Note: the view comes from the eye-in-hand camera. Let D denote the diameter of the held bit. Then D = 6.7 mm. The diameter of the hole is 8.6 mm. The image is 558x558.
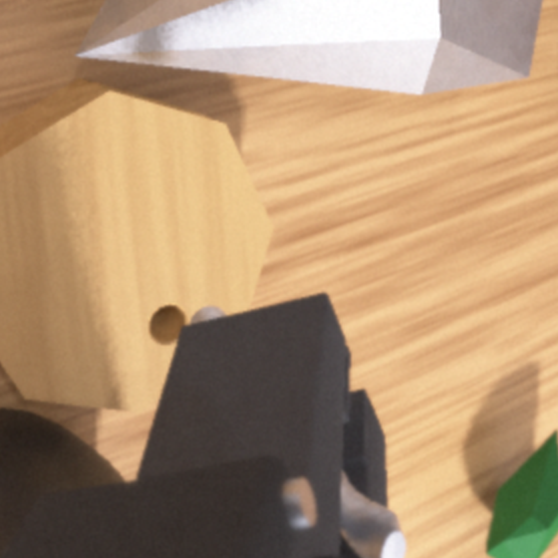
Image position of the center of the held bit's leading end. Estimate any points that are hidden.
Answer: (207, 322)

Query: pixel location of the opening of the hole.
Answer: (168, 324)

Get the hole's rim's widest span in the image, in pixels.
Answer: 40 px

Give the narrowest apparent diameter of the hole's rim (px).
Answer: 34 px

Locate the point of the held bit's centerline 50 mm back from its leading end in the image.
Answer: (332, 480)

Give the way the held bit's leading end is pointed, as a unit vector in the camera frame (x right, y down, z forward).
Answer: [-0.45, -0.24, 0.86]

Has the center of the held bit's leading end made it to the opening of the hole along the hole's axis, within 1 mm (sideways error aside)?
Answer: No

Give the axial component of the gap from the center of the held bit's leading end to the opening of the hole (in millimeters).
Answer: 39 mm

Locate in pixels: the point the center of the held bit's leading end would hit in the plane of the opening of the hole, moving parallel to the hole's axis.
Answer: (121, 255)

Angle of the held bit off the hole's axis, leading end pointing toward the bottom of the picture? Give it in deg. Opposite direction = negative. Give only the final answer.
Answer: -3

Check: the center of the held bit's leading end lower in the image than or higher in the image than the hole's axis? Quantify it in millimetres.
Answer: Higher, 17 mm

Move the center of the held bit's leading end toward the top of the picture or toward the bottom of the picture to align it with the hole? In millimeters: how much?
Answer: Down, 17 mm

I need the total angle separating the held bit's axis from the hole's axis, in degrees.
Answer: 9°
